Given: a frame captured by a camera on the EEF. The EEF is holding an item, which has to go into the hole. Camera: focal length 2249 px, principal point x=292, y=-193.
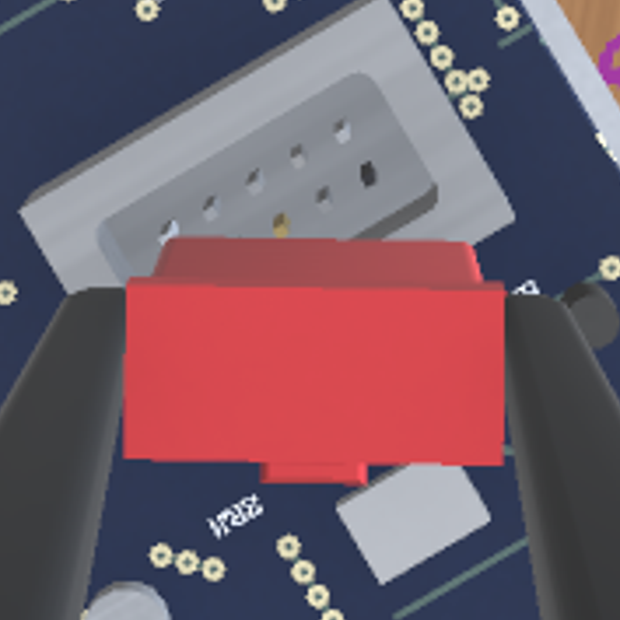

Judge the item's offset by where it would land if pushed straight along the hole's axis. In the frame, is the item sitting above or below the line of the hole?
Below
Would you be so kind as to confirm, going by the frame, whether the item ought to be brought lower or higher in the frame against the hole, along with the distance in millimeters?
Higher, 5 mm
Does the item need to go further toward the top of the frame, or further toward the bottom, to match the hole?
Further toward the top
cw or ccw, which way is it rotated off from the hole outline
cw
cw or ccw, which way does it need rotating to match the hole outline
ccw
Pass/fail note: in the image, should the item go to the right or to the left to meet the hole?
To the left
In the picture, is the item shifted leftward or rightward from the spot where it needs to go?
It's shifted rightward.
